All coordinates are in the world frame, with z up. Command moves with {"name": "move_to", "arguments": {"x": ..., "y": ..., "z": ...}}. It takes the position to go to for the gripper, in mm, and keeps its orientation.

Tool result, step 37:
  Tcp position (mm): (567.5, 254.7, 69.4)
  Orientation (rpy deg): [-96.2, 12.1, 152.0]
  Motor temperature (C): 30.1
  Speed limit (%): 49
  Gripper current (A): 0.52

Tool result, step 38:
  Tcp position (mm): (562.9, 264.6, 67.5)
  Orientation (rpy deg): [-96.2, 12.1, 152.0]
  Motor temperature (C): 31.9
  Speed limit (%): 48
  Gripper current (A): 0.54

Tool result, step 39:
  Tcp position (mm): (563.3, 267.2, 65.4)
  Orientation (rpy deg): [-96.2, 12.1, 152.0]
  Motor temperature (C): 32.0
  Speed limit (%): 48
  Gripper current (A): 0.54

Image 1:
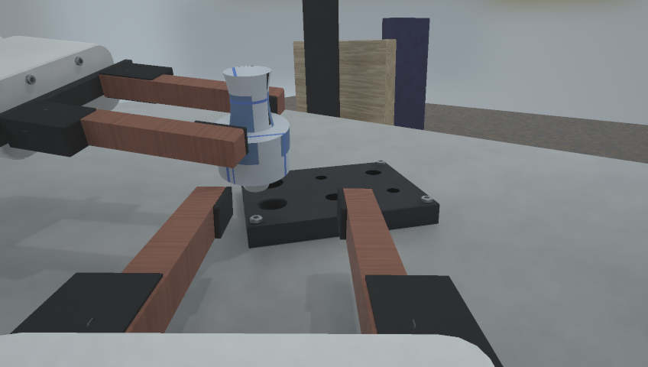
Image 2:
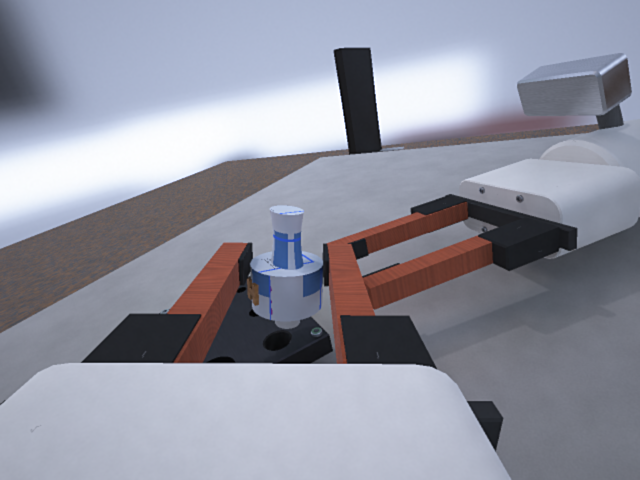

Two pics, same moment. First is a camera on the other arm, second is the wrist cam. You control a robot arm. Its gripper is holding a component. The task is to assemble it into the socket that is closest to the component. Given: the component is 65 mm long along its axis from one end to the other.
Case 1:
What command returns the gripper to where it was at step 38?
{"name": "move_to", "arguments": {"x": 562.9, "y": 264.6, "z": 67.5}}

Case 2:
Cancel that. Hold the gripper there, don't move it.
{"name": "move_to", "arguments": {"x": 563.3, "y": 267.2, "z": 65.4}}
